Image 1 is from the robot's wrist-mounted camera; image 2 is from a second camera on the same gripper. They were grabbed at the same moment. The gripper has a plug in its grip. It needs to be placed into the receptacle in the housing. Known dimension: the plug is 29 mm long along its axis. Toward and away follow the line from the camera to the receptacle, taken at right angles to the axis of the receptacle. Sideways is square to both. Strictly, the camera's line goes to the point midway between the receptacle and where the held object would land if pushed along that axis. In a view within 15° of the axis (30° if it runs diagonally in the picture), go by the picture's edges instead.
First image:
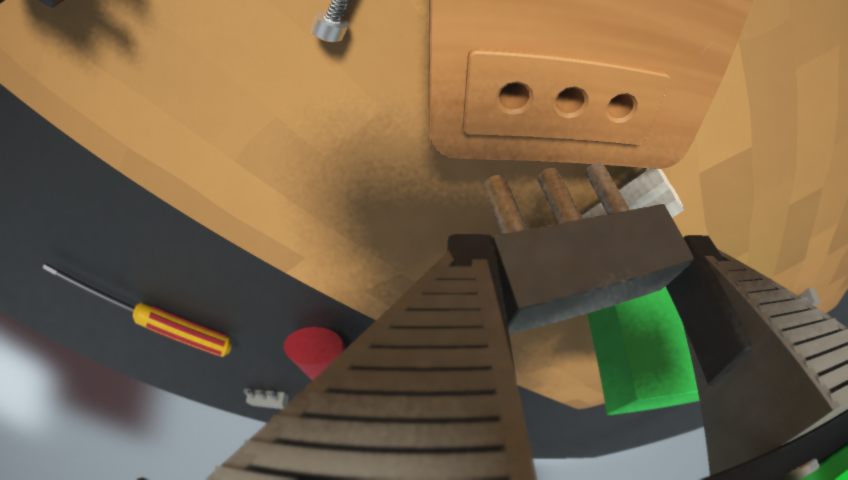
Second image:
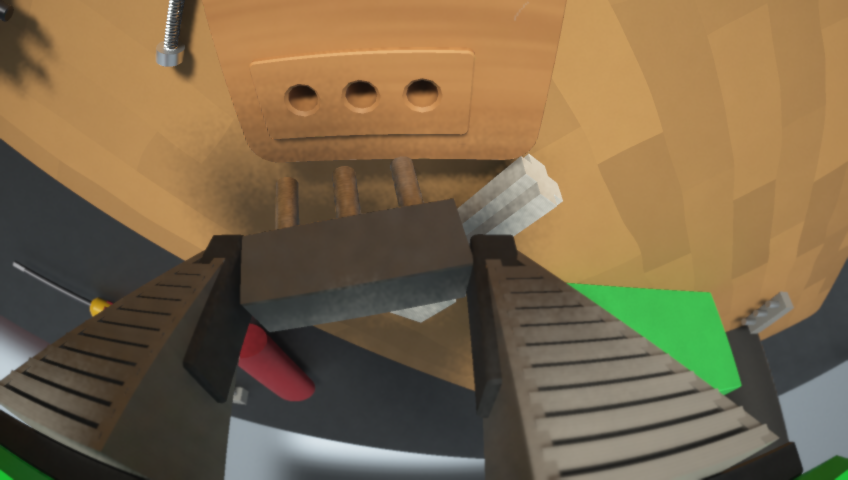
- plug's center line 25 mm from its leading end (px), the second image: [358, 283]
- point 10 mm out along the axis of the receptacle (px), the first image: [586, 131]
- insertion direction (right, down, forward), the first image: [0.00, -0.79, 0.62]
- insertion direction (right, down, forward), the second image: [0.00, -0.79, 0.62]
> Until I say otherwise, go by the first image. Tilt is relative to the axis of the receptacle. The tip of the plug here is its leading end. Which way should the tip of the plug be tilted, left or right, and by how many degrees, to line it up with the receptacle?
Right, 7 degrees
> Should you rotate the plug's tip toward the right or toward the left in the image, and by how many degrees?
Toward the right, 7°
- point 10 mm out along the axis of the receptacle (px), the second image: [353, 125]
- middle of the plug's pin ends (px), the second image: [343, 174]
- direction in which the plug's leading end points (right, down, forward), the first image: [-0.21, -0.83, 0.51]
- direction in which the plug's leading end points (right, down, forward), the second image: [-0.21, -0.83, 0.51]
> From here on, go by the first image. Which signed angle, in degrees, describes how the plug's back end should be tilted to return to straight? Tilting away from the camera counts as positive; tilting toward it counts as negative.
-12°
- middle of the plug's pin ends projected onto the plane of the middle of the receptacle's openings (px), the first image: [540, 152]
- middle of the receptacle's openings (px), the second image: [360, 97]
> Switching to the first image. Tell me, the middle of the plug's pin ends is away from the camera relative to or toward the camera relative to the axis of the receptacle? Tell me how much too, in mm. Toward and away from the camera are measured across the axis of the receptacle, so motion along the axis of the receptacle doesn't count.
away, 9 mm
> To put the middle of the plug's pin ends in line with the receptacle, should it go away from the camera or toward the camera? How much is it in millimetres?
toward, 9 mm
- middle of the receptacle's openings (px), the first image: [571, 102]
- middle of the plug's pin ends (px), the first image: [547, 175]
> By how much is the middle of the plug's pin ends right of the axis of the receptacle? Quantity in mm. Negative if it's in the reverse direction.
-11
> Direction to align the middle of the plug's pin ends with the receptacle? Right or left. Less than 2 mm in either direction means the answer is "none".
right
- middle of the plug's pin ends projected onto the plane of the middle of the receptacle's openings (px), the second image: [348, 150]
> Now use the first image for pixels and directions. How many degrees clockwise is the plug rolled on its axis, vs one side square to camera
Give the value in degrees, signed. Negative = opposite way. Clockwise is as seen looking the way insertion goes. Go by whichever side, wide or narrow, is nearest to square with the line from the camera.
33
